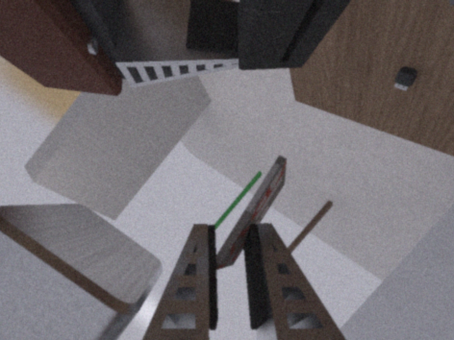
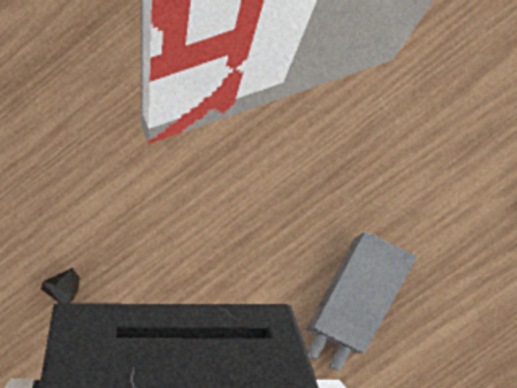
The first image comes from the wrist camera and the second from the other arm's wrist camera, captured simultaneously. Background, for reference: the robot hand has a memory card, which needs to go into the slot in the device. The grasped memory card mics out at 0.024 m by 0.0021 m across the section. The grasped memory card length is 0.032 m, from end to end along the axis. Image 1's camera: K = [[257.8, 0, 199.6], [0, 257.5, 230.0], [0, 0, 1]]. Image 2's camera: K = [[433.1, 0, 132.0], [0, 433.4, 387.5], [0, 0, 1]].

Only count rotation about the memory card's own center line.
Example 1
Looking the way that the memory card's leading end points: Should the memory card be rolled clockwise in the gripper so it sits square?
Yes

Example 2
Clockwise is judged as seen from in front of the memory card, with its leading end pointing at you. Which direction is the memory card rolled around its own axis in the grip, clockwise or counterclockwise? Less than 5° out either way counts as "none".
Clockwise

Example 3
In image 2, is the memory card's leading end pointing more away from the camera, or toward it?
Away
